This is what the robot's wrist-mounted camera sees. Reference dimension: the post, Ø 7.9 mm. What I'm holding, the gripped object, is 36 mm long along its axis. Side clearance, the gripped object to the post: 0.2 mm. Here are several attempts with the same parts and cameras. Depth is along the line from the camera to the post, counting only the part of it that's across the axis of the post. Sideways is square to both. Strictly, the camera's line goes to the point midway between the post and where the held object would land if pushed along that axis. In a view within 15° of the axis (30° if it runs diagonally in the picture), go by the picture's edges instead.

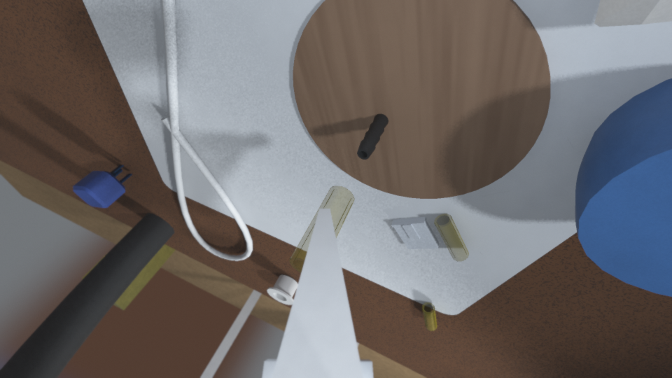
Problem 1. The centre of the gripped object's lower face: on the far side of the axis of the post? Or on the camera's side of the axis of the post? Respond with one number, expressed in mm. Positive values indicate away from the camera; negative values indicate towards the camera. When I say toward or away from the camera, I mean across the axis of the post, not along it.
0
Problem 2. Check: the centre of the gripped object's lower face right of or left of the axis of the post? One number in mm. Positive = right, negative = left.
0
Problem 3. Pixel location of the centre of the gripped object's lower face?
(341, 195)
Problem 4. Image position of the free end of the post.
(363, 154)
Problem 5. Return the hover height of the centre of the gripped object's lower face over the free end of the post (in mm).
27 mm

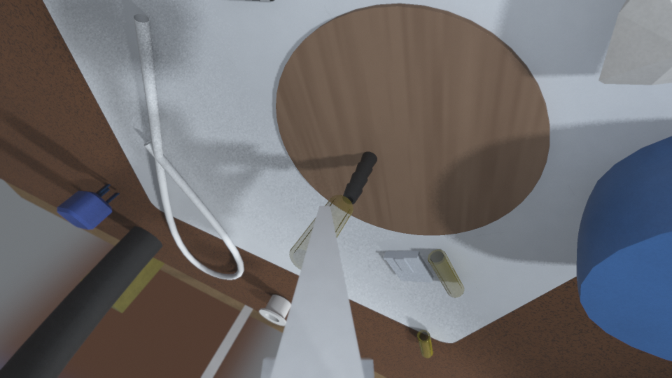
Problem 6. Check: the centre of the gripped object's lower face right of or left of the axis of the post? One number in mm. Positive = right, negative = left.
-2
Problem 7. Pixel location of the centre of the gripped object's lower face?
(341, 206)
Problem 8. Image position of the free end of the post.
(348, 199)
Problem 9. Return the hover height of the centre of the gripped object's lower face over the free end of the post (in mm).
5 mm

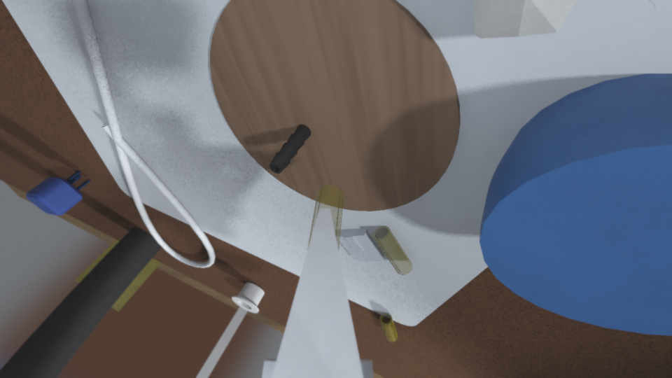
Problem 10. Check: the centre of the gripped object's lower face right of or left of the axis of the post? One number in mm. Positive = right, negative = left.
+26
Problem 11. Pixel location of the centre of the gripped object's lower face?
(330, 194)
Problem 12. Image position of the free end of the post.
(275, 168)
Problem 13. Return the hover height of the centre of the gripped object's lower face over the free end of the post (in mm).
3 mm

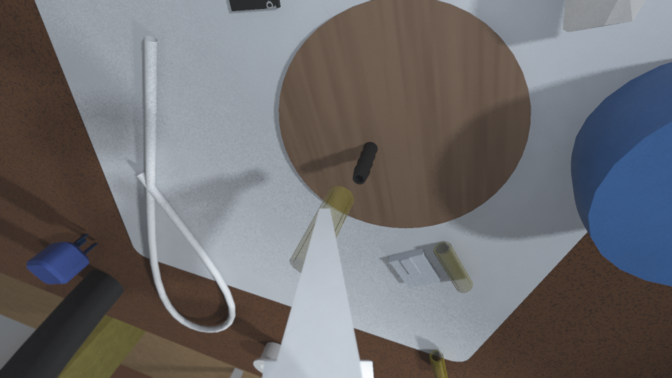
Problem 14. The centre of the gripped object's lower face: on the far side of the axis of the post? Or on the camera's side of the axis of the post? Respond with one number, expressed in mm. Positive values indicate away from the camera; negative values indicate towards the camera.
-1
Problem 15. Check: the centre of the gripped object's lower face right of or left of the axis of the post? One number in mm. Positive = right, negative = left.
-4
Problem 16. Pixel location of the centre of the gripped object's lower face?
(341, 195)
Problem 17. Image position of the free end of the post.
(359, 178)
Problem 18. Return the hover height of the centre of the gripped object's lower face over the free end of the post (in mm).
16 mm

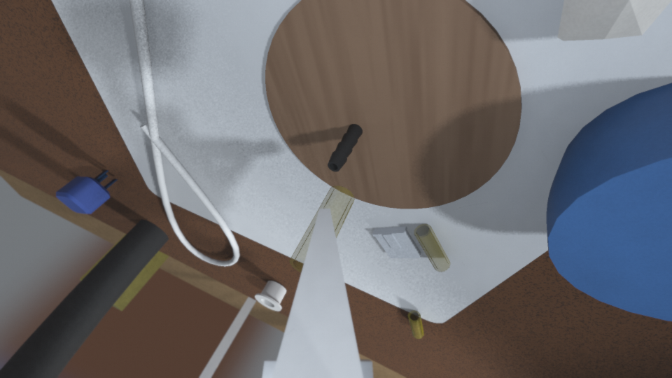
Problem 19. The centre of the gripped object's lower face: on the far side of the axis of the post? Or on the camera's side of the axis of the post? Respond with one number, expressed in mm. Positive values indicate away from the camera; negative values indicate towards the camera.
-5
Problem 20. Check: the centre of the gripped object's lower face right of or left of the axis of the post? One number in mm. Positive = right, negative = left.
+9
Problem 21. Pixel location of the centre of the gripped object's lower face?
(341, 195)
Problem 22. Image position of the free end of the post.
(333, 166)
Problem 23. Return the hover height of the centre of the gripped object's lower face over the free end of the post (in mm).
16 mm

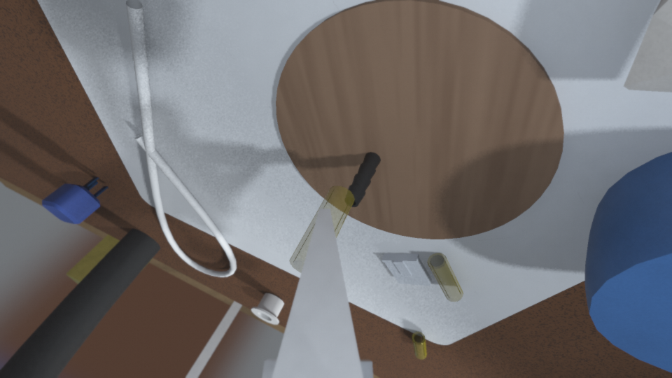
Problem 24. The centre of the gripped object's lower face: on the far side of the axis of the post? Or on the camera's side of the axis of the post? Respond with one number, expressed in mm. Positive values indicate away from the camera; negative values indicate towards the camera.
-2
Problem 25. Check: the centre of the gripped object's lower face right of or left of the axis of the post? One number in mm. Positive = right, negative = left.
-5
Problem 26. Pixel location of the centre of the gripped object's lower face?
(341, 195)
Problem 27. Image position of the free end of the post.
(351, 202)
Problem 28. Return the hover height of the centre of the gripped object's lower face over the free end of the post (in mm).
0 mm

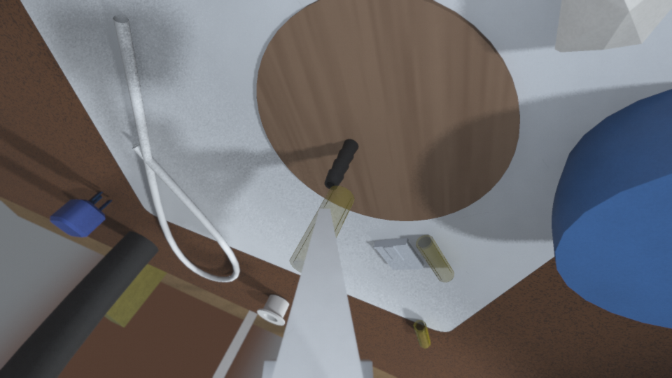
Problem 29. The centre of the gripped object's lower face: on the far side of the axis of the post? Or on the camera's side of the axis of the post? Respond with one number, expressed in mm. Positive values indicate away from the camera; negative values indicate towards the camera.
-6
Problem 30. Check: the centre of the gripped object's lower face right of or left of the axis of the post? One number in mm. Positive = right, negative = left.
+6
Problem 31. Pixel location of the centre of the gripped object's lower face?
(341, 195)
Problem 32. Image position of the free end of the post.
(330, 185)
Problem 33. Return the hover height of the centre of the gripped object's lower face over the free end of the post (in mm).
7 mm

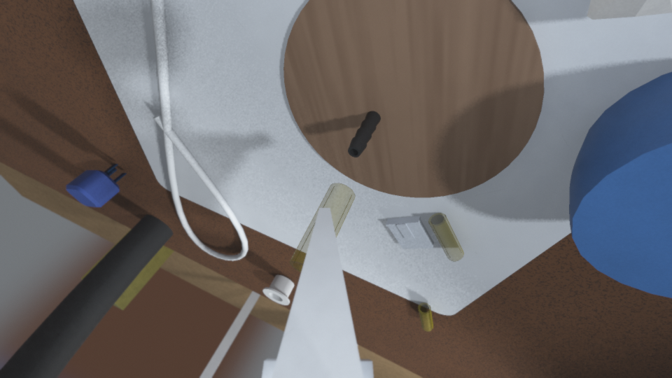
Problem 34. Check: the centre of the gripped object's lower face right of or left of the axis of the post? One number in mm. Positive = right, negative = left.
+4
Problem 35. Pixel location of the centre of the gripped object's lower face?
(342, 191)
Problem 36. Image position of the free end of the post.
(354, 152)
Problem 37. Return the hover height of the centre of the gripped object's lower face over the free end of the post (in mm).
24 mm
